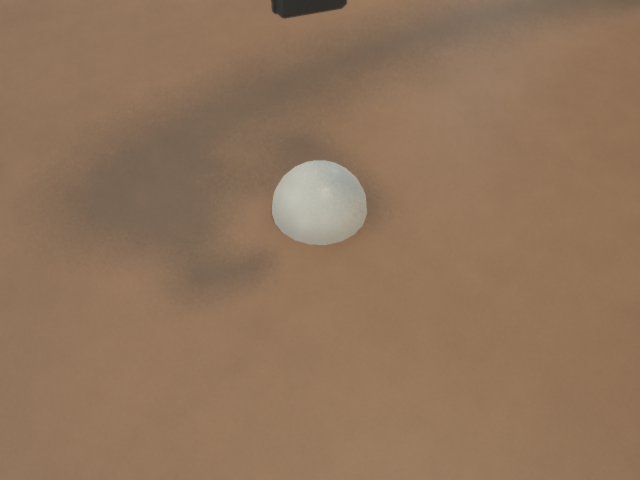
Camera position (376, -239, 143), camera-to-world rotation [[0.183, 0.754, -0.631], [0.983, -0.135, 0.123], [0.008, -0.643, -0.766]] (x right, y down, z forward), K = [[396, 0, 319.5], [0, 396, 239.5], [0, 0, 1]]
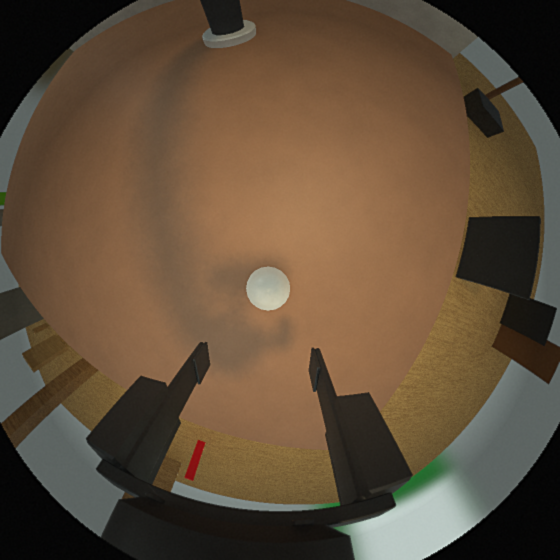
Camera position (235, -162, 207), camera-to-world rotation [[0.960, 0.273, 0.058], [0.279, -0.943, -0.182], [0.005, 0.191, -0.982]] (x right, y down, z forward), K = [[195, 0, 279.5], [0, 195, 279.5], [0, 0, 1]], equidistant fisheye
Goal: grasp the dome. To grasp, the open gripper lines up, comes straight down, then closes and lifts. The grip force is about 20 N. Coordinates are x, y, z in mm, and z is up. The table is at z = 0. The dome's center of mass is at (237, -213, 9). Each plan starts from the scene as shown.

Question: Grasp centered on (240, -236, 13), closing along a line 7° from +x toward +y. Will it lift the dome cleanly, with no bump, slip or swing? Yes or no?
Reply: No

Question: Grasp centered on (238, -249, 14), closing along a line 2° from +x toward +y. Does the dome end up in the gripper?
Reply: No
